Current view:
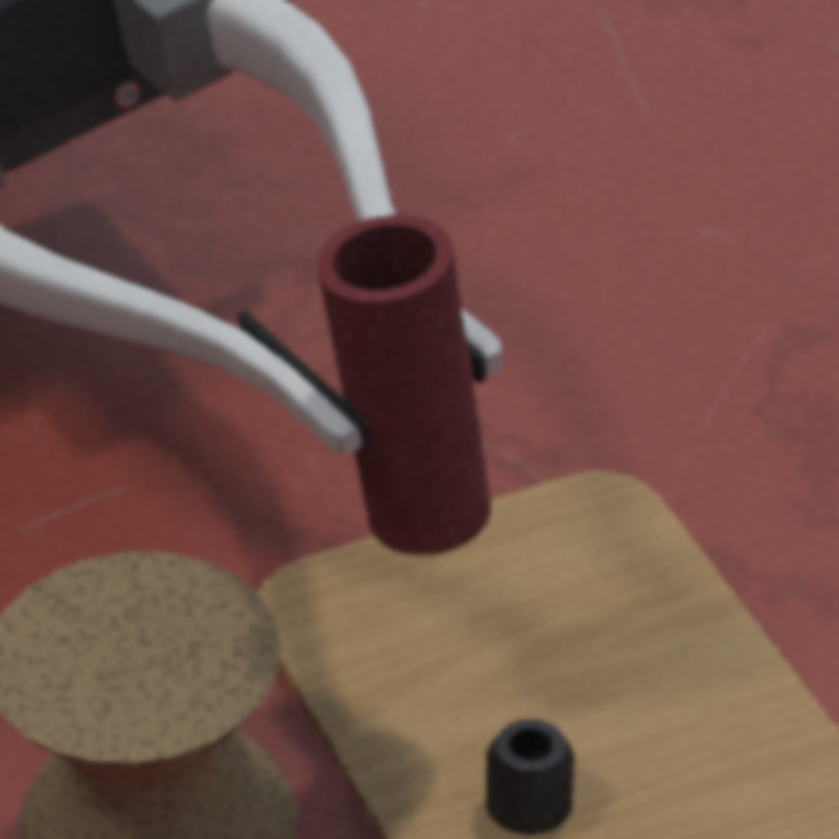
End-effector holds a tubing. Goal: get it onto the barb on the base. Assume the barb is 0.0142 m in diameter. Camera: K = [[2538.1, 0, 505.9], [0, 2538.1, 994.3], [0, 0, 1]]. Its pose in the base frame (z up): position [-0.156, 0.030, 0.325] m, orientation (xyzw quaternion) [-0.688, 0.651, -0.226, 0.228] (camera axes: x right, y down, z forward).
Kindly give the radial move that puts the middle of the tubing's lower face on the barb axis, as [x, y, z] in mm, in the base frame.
[-22.7, -17.1, 0.0]
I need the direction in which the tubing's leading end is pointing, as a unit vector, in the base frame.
[0.01, -0.12, -0.99]
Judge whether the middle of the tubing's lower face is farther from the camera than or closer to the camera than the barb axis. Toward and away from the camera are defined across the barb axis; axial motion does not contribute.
farther
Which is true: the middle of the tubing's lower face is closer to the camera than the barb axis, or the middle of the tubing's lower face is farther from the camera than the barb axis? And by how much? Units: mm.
farther, 24 mm
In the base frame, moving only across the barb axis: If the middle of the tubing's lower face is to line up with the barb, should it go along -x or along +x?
-x
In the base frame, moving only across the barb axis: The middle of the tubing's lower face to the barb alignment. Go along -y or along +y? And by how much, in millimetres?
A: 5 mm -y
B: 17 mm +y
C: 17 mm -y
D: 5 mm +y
C
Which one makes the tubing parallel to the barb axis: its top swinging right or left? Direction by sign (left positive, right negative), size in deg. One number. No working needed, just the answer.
-7.0
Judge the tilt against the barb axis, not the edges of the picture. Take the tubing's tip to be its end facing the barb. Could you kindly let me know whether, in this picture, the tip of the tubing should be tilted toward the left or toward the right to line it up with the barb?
The tip should be tilted toward the left.
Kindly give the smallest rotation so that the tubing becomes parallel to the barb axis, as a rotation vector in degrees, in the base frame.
[7, 1, 0]
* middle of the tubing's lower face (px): (430, 514)
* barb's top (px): (530, 744)
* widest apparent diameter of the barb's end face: 71 px
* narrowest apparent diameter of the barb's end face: 52 px
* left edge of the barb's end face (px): (495, 744)
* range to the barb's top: 39.8 cm
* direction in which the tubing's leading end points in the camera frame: [0.11, 0.60, 0.79]
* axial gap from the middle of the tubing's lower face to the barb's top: 26 mm
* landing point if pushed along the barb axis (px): (431, 636)
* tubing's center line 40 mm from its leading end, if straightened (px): (427, 298)
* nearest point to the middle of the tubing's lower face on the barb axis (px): (534, 623)
